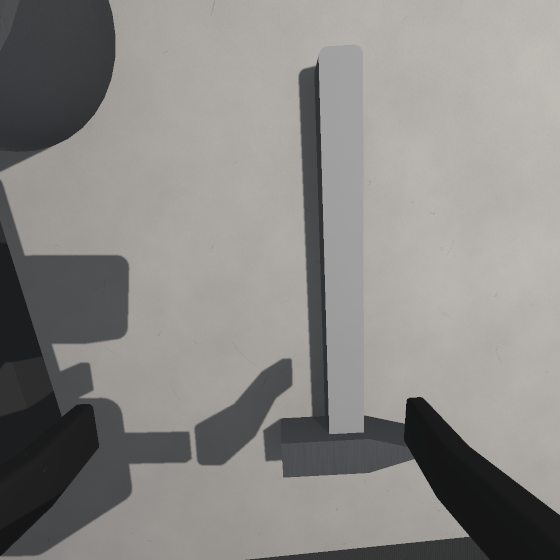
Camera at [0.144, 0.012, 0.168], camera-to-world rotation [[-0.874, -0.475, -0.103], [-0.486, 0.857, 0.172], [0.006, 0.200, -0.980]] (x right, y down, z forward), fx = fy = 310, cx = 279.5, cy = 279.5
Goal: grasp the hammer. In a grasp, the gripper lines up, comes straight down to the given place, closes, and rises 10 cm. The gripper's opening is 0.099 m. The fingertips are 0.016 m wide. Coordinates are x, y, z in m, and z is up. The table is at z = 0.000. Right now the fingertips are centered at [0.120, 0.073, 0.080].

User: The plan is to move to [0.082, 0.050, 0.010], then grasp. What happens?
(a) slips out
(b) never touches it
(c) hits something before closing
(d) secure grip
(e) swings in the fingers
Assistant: d

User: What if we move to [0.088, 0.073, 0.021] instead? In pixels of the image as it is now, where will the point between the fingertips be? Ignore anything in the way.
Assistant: [315, 375]

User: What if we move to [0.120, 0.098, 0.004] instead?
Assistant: [241, 370]

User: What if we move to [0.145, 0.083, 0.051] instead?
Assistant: [190, 371]

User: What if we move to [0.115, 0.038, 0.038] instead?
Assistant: [307, 302]
